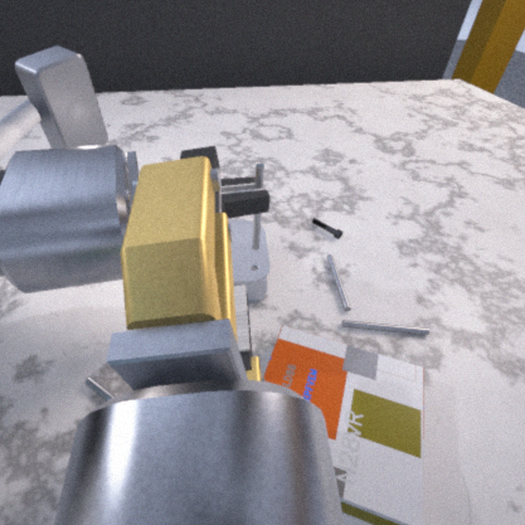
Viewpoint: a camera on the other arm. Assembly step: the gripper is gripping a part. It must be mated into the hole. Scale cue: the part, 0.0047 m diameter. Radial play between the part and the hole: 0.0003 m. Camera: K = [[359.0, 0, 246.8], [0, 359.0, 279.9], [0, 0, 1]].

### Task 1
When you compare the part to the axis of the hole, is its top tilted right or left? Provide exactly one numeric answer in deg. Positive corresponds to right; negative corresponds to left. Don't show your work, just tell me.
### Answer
-1
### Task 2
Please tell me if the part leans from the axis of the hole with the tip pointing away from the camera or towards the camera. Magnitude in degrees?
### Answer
2° towards
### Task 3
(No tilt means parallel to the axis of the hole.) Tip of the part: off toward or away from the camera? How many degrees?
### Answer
Toward, 2°
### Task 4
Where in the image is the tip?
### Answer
(255, 247)
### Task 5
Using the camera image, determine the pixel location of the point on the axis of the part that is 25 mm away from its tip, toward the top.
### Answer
(257, 214)
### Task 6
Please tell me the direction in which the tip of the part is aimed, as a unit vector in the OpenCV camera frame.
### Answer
[-0.03, 0.74, 0.67]
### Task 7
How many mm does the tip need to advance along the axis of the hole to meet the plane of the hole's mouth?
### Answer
17.3 mm
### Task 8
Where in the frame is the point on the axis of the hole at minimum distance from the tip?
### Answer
(255, 247)
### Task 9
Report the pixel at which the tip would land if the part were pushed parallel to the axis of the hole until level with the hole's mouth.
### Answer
(254, 267)
